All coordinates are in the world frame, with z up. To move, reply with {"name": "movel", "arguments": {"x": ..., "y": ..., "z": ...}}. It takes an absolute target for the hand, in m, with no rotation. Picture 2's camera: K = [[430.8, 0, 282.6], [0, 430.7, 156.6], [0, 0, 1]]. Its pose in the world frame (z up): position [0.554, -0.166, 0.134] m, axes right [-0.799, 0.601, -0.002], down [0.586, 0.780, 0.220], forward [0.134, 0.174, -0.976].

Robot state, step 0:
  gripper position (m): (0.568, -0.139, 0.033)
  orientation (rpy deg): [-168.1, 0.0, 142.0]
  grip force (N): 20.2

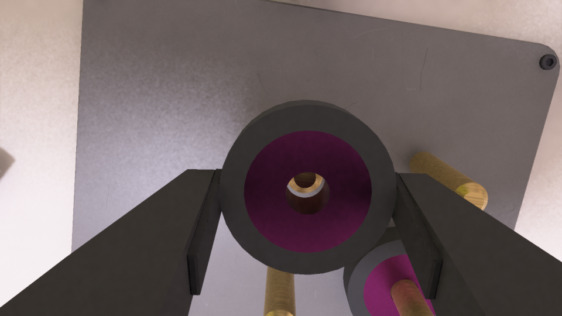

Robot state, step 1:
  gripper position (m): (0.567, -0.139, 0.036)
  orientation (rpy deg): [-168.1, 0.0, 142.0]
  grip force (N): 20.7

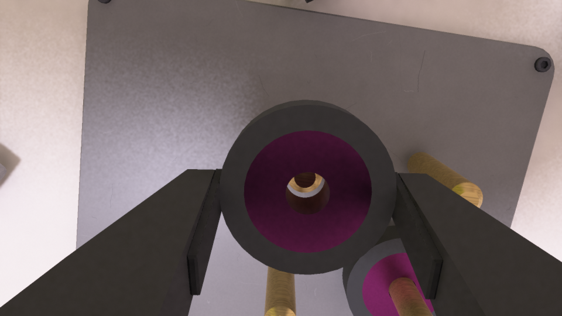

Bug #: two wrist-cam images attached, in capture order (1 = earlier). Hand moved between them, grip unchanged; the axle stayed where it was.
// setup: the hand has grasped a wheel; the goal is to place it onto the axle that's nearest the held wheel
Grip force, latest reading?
20.7 N
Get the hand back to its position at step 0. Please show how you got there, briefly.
Now at (0.567, -0.139, 0.036)
Move by (0.001, 0.000, -0.003)
x: 0.567 + 0.001 = 0.568
y: -0.139 + 0.000 = -0.139
z: 0.036 - 0.003 = 0.033
So: {"name": "movel", "arguments": {"x": 0.568, "y": -0.139, "z": 0.033}}
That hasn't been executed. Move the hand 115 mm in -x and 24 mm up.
{"name": "movel", "arguments": {"x": 0.452, "y": -0.139, "z": 0.060}}
